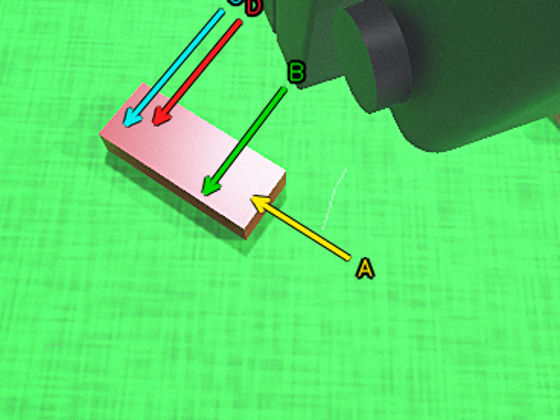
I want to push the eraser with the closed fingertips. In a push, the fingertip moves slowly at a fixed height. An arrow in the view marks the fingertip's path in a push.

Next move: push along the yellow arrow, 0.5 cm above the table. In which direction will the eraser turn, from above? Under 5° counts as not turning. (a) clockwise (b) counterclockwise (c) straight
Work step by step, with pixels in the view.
The push goes from (348, 257) to (254, 198).
In the view, it goes mostly left.
The center of mass is at (193, 159).
The push's line passes through the center of mass.
Pushing left, through the center of mass, slides it with almost no turn.
Answer: c
